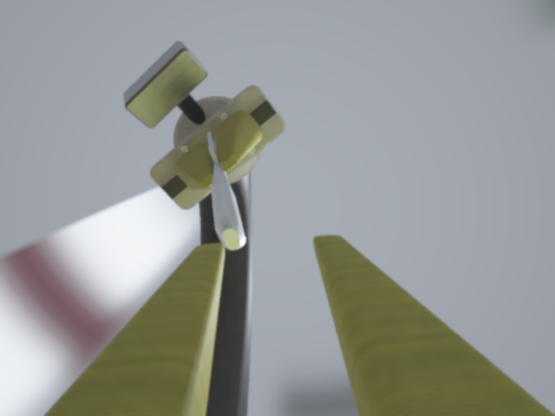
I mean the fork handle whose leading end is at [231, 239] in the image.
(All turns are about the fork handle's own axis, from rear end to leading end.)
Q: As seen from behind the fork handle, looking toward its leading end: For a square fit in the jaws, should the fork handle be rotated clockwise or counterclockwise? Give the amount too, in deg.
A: 18° clockwise
